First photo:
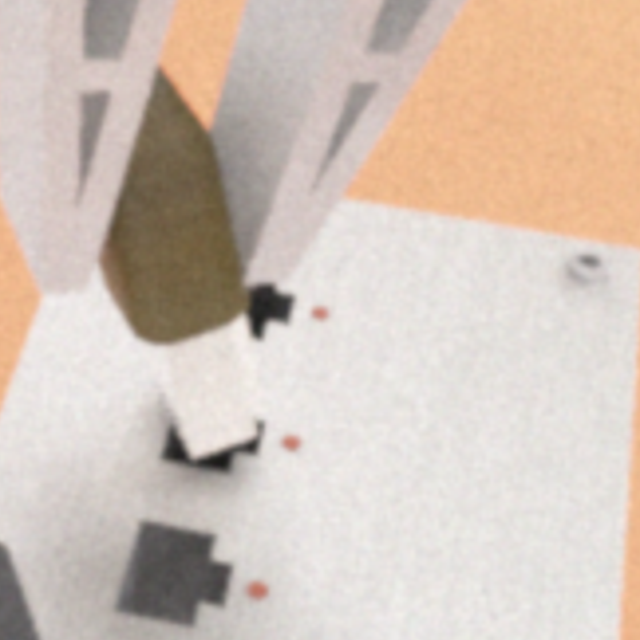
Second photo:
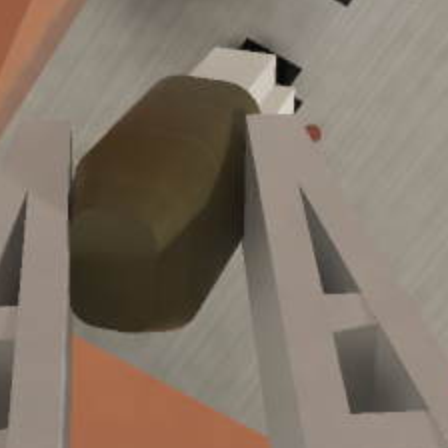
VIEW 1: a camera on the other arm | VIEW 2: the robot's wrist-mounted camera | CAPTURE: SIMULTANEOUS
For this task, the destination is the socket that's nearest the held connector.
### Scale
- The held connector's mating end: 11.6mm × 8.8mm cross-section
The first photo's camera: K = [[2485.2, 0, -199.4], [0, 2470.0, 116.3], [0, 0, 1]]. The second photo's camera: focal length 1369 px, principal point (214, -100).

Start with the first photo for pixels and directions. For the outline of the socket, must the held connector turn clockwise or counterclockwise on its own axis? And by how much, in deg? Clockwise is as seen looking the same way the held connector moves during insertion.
clockwise, 30 degrees
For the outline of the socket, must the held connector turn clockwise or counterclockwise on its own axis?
clockwise
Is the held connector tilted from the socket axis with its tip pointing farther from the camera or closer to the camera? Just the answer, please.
closer
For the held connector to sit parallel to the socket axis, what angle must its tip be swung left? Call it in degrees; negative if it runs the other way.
15
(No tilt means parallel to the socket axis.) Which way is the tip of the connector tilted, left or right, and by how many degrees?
Right, 15 degrees
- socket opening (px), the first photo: (205, 427)
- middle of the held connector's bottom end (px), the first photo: (205, 415)
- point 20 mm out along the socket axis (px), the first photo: (222, 271)
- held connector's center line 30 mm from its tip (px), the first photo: (144, 167)
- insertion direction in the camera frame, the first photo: [0.01, 0.81, 0.58]
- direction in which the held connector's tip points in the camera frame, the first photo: [0.27, 0.83, 0.49]
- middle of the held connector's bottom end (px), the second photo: (243, 101)
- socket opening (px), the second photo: (245, 95)
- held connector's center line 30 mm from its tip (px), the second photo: (152, 219)
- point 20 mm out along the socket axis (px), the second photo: (237, 197)
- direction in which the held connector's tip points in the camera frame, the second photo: [0.28, -0.20, 0.94]
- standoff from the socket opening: 1.6 mm
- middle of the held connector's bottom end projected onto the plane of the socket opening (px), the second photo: (244, 94)
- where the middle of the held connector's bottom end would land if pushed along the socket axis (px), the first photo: (203, 427)
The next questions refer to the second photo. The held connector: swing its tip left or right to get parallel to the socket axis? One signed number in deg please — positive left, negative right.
14
